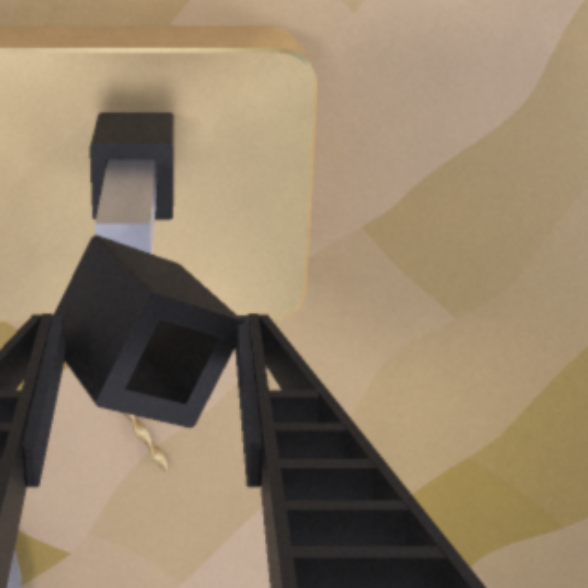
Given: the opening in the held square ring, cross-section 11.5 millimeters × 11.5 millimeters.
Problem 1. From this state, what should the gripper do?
Tilt the held square ring's rear end 27 degrees left and 5 degrees to the far side, pivoting on its leading end. Turn it 30 degrees counterclockwise, as seen from its rear end. Move the held square ring 4.4 mm to the far side. Then push it straight on.
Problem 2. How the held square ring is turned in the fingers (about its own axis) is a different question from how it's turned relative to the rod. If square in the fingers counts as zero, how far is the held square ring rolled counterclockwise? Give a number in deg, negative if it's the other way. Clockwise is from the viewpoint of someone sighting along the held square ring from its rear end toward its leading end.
-30
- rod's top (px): x=123, y=248
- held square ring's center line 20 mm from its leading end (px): x=167, y=356
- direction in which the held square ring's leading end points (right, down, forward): [-0.46, -0.31, 0.83]
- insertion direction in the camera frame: [0.00, -0.36, 0.93]
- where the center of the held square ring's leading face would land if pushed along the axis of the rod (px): x=123, y=227
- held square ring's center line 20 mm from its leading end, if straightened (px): x=104, y=367
